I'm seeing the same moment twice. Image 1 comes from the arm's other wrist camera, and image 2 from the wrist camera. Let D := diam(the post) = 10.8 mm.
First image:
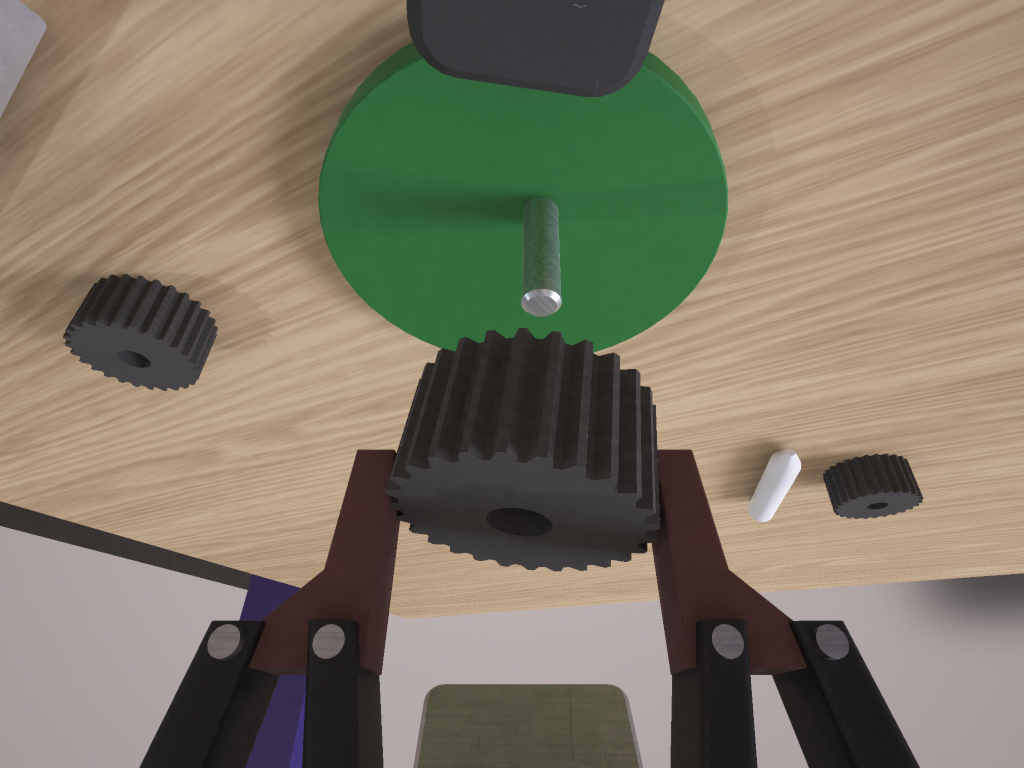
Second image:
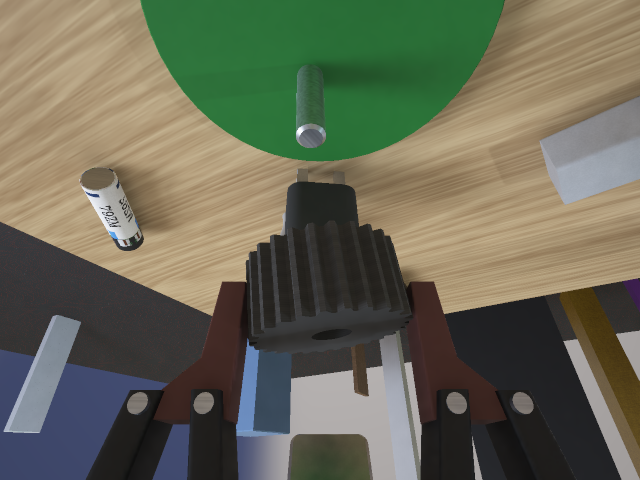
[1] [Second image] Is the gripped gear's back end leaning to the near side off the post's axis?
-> No
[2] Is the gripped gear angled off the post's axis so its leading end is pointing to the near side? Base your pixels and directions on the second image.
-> Yes
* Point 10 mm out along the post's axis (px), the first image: [541, 335]
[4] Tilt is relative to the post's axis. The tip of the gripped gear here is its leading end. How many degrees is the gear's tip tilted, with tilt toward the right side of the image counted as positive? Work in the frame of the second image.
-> -6.4°
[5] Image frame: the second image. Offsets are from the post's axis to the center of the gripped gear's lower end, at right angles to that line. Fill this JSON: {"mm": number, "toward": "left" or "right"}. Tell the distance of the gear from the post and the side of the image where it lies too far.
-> {"mm": 2.2, "toward": "right"}
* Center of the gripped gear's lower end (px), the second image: [320, 260]
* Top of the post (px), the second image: [311, 138]
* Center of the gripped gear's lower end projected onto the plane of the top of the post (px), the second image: [317, 169]
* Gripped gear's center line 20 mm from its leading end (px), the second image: [329, 321]
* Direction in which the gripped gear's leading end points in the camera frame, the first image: [0.14, -0.78, 0.61]
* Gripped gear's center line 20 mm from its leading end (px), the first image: [521, 501]
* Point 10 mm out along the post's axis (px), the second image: [311, 158]
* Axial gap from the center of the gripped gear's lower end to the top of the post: 41.0 mm
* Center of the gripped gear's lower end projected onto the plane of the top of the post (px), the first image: [534, 265]
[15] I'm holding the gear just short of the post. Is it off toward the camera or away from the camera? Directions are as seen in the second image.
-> It's off away from the camera.
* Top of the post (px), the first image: [541, 306]
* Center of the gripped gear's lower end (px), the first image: [534, 410]
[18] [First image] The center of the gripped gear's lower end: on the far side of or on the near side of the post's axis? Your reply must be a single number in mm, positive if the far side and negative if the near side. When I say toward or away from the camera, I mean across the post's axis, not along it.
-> -15.0
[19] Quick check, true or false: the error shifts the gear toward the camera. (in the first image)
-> True
